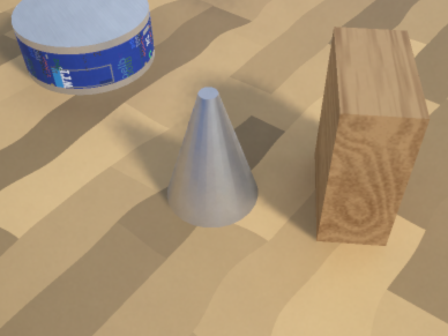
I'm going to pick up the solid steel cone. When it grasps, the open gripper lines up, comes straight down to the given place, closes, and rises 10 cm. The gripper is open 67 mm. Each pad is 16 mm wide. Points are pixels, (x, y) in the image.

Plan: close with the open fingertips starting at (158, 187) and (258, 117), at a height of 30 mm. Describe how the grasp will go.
It's held firmly, and lifts cleanly.
